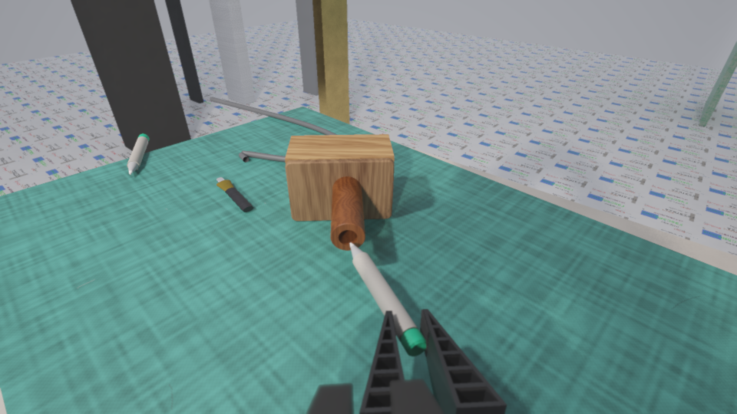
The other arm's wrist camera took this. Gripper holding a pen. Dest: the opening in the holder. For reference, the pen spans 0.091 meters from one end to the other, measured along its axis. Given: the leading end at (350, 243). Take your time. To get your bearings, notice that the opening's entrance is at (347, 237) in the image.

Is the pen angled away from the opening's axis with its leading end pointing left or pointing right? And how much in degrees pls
Left, 20 deg
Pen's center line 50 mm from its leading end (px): (382, 293)

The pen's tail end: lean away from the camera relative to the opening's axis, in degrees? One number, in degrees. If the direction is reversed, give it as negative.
-2

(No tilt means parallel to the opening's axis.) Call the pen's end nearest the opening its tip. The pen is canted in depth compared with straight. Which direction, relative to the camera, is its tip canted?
Away from the camera
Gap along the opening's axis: 3.1 mm

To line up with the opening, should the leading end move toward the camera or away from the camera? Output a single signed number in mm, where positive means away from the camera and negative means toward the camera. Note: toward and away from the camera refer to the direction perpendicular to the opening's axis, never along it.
-2.4

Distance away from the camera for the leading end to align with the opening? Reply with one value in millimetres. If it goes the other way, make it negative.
-2.4
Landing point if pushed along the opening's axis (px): (350, 240)
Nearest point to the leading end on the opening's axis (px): (347, 240)
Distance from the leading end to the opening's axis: 3.0 mm
